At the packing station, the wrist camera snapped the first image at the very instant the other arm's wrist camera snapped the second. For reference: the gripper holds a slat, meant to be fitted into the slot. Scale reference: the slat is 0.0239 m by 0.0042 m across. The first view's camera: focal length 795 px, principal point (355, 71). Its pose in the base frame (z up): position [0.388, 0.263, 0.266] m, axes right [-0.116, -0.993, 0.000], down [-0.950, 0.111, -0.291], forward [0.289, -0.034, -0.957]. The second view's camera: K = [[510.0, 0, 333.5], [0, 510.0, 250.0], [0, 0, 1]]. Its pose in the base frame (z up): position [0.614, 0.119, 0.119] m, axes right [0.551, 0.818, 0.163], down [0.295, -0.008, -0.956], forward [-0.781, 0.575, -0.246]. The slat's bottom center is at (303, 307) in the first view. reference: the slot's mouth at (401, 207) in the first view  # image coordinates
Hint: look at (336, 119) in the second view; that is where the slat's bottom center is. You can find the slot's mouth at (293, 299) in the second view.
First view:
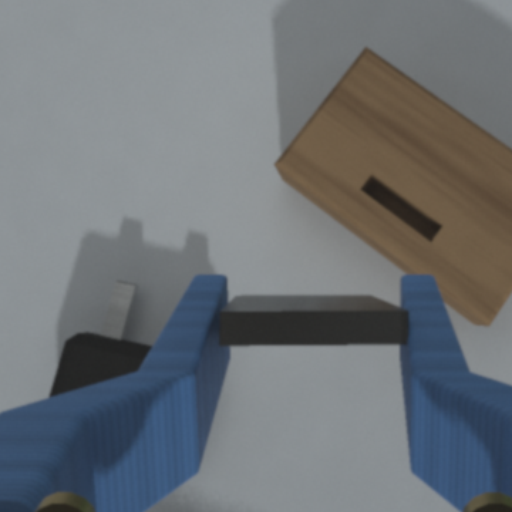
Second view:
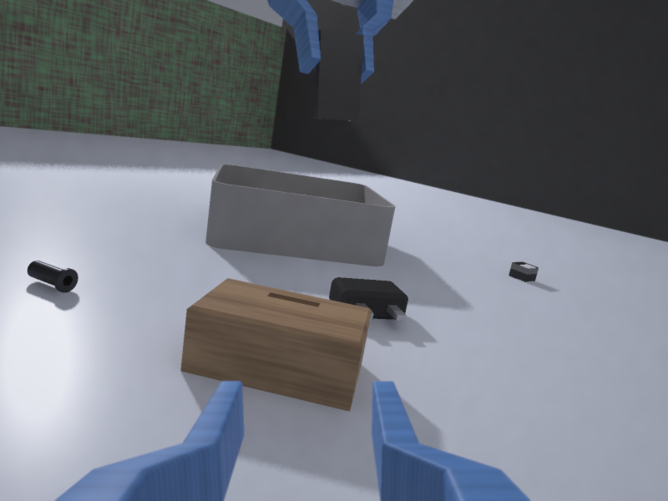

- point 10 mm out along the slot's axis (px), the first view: (403, 203)
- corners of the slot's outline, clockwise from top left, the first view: (371, 173), (442, 225), (431, 242), (359, 189)
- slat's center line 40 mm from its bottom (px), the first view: (314, 326)
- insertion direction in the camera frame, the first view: [0.00, 0.29, 0.96]
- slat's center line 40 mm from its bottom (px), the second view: (340, 36)
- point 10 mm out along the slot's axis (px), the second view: (296, 280)
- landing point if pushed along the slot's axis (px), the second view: (310, 279)
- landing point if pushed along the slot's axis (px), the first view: (323, 309)
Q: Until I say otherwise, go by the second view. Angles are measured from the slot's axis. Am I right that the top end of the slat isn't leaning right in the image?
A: Yes
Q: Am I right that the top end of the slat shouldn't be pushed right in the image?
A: No
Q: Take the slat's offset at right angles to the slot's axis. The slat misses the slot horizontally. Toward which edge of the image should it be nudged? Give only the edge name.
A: left
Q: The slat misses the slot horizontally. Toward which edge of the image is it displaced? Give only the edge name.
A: right
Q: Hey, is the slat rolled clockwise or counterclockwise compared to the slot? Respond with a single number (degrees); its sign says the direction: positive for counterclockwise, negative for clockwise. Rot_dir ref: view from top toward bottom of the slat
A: 37
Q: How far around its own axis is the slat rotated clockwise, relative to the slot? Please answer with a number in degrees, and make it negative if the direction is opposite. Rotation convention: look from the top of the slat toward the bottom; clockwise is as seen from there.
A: -37
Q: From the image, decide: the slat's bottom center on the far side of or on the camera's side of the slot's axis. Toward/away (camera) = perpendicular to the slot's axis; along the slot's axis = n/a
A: far side
